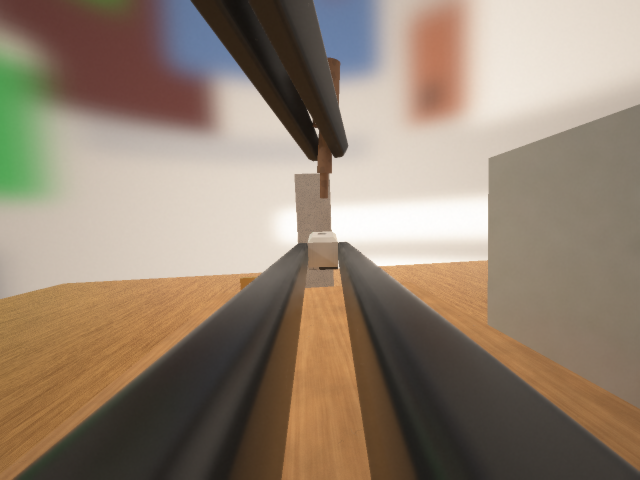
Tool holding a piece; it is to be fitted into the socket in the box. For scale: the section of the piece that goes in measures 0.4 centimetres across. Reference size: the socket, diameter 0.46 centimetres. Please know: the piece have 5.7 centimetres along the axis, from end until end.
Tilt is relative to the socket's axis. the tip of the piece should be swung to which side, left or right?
right
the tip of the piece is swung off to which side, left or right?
left
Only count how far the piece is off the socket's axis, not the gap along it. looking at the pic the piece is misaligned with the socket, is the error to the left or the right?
to the right
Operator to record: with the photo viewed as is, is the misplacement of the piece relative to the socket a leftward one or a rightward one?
Rightward
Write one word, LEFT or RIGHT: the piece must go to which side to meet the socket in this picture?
LEFT
